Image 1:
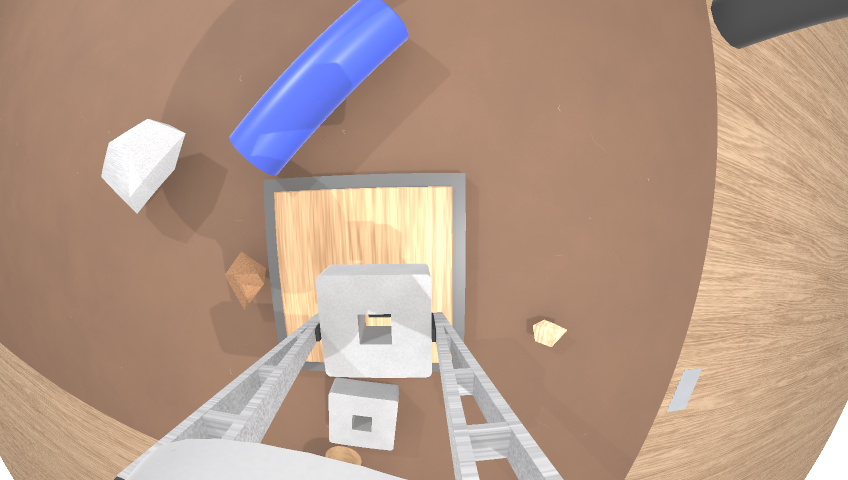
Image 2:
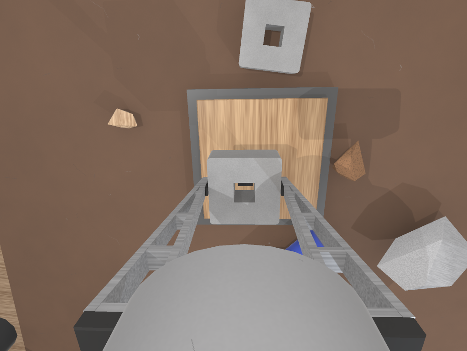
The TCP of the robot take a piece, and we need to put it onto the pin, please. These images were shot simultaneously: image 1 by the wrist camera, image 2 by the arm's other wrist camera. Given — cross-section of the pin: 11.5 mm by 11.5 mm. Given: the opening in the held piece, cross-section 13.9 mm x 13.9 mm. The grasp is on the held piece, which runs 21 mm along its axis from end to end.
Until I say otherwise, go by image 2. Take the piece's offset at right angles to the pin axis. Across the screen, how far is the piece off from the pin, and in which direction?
1 mm to the left
